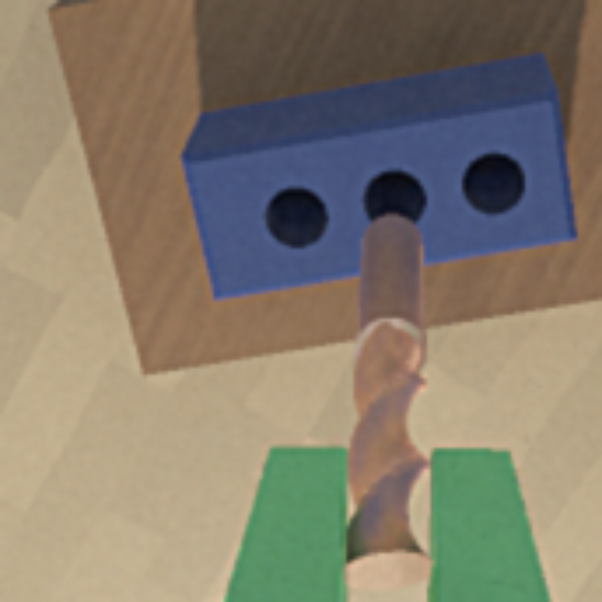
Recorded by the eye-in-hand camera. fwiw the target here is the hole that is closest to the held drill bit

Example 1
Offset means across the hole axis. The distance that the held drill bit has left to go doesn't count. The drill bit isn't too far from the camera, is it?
Yes, it is.

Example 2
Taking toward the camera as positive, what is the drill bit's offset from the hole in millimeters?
-1.6 mm
